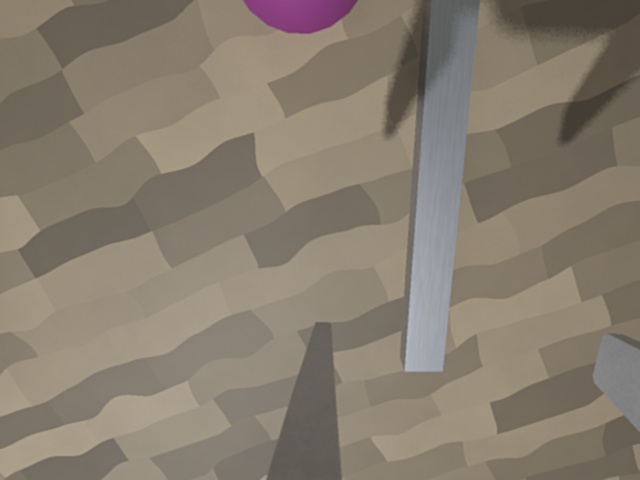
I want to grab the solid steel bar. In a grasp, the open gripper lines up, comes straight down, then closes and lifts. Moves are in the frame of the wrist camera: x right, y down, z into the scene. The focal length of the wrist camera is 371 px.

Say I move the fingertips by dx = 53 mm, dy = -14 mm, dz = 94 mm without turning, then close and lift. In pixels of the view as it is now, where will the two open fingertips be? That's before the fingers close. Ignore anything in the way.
[421, 271] and [566, 277]

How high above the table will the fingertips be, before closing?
5 mm

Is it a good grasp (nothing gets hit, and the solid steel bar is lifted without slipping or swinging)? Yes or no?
No
